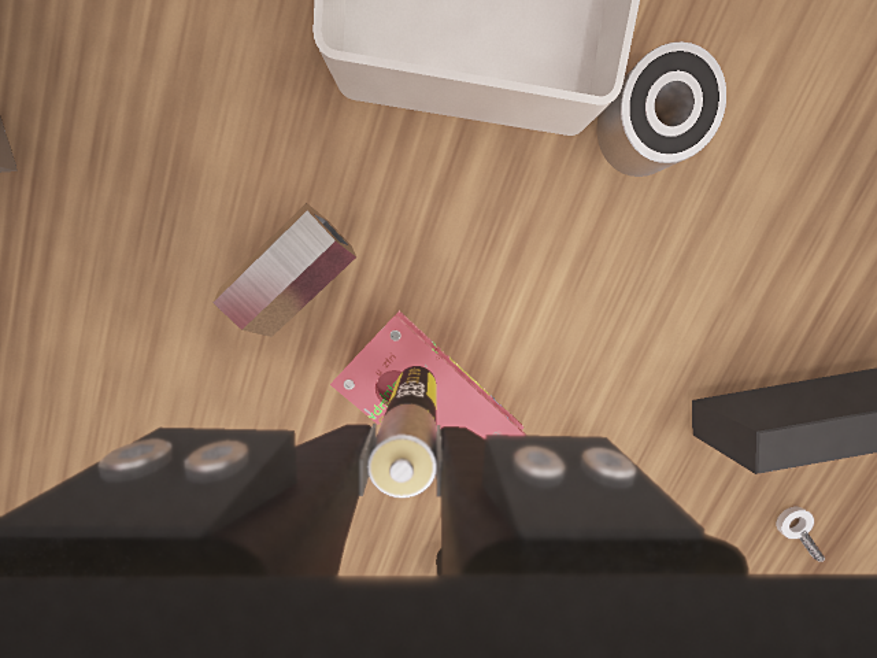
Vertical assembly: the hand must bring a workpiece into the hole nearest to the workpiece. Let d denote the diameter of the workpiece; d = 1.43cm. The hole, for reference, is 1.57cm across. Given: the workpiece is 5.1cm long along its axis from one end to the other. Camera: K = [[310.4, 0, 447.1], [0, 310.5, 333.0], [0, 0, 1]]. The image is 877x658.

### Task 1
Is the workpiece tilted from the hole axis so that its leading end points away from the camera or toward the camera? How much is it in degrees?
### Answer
0°
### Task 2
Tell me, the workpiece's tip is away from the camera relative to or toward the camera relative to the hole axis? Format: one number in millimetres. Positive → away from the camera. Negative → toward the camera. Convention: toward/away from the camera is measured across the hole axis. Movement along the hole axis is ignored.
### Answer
-8.3
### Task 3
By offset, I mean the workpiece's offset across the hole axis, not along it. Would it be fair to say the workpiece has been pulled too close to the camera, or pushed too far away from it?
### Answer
pulled
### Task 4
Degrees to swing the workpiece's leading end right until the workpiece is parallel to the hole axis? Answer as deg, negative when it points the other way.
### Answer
0
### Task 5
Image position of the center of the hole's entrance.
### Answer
(394, 388)
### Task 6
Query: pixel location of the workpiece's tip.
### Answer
(416, 384)
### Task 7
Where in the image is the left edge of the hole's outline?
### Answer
(375, 384)
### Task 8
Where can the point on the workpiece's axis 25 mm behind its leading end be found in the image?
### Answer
(411, 414)
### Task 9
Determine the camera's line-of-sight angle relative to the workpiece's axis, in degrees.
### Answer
20
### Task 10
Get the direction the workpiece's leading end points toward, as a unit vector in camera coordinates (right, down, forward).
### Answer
[-0.04, -0.19, 0.98]
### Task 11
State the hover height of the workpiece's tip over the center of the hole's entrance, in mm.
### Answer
11.5
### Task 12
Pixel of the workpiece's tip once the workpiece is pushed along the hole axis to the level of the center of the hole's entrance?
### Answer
(418, 374)
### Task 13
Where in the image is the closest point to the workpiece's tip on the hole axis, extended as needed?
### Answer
(390, 400)
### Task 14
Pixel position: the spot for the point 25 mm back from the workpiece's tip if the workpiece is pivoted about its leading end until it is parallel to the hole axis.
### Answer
(411, 414)
